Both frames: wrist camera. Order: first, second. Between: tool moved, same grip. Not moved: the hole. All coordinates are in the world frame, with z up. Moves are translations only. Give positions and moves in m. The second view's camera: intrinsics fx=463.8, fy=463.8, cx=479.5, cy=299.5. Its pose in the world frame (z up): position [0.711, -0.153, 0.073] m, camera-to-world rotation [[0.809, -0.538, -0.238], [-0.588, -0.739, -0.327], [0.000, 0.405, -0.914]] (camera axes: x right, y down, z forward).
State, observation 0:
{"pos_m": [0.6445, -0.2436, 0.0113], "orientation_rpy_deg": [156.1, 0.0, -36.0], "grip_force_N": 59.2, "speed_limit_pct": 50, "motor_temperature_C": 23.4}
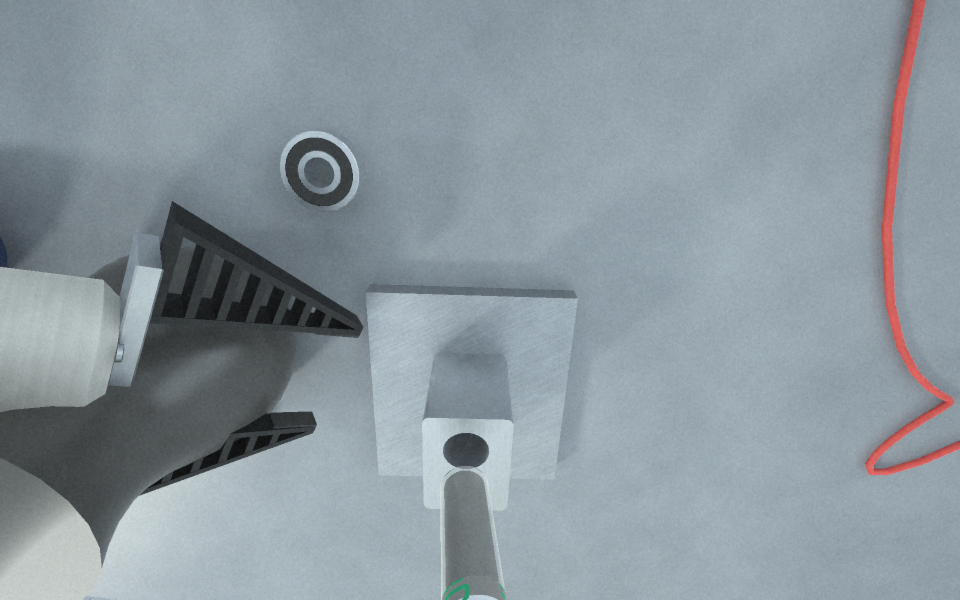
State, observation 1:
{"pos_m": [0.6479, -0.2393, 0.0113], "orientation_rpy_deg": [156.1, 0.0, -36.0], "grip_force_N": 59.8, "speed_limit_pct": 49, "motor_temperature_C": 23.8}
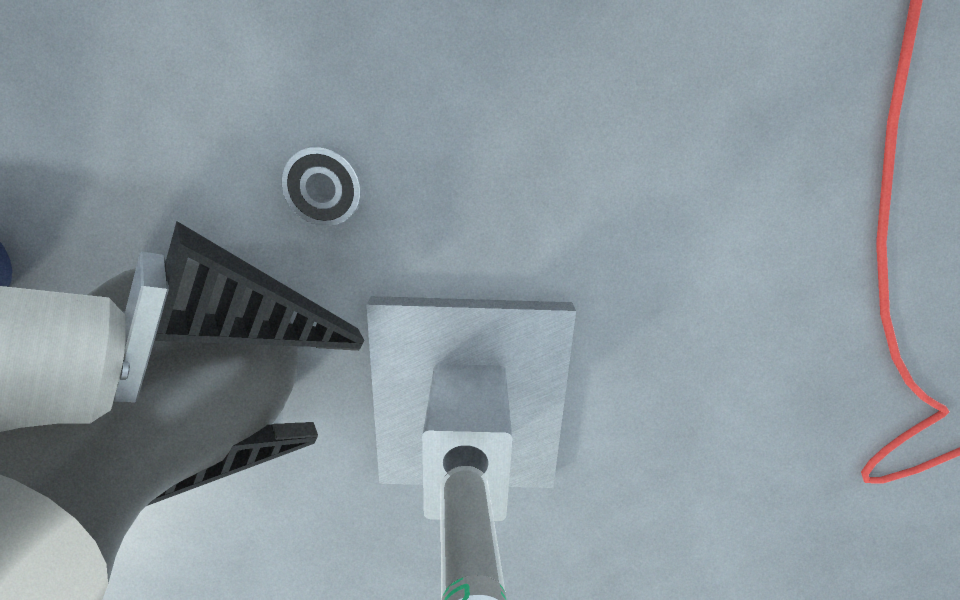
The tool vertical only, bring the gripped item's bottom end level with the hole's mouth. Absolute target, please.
[0.6479, -0.2393, -0.0048]

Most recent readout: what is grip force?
59.8 N

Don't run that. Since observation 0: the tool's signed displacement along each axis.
[0.0034, 0.0043, 0.0000]

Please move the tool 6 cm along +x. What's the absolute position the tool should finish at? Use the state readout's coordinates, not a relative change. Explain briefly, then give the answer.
Now at [0.6479, -0.2393, 0.0113]
Move by [0.0600, 0.0000, 0.0000]
x: 0.6479 + 0.0600 = 0.7079
y: -0.2393 + 0.0000 = -0.2393
z: 0.0113 + 0.0000 = 0.0113
Final answer: [0.7079, -0.2393, 0.0113]
